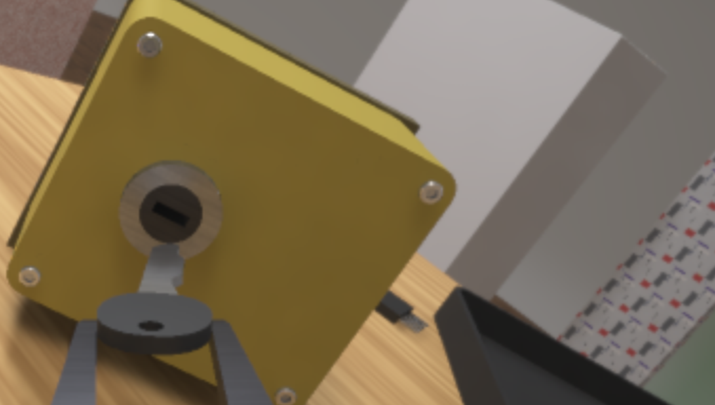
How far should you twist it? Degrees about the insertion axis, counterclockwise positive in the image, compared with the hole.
-26
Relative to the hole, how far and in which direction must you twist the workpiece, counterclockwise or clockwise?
Twist it 26° clockwise.
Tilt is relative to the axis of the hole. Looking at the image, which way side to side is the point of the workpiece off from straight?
Right
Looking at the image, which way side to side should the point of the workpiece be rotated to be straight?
Left
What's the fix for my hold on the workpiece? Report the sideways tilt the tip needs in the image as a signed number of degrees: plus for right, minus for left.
-5°
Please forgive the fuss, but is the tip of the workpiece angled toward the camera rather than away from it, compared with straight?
No
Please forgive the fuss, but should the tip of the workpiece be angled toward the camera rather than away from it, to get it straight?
Yes
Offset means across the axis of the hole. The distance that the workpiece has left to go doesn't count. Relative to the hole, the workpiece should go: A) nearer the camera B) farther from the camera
A
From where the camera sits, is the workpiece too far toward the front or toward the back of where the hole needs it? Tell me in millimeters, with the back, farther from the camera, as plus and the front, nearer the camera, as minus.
+3 mm
